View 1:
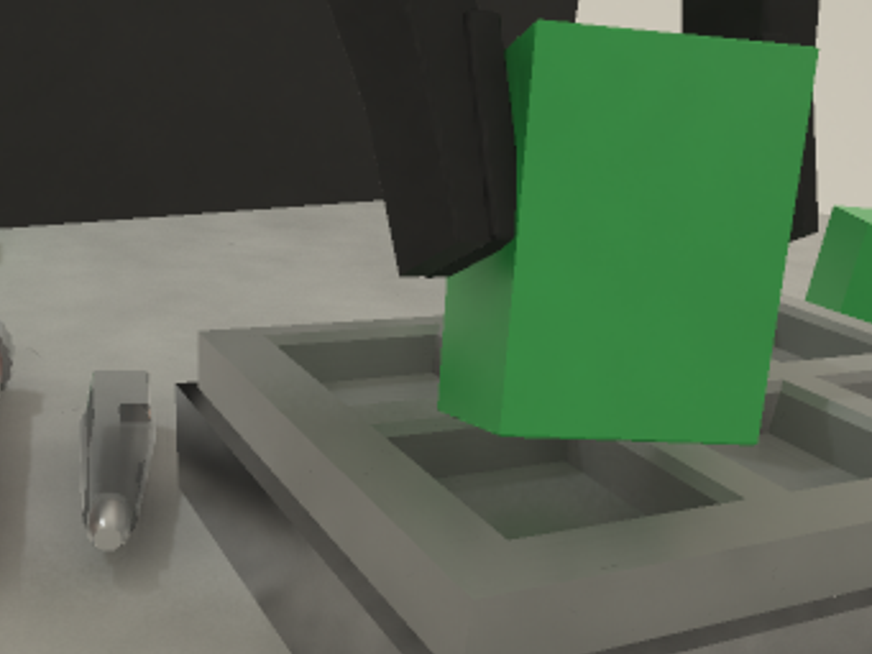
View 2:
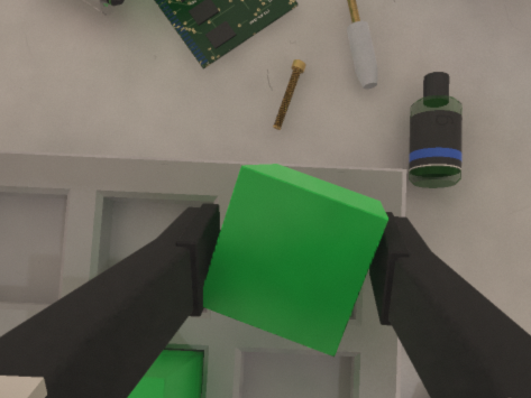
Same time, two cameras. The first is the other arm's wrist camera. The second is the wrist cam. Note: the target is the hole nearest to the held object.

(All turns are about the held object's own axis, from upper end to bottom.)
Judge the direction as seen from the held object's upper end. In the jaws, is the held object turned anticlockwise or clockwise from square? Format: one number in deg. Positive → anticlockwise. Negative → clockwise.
-17
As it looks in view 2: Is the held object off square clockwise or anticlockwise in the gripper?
clockwise
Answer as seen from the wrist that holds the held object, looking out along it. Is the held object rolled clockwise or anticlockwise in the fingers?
clockwise
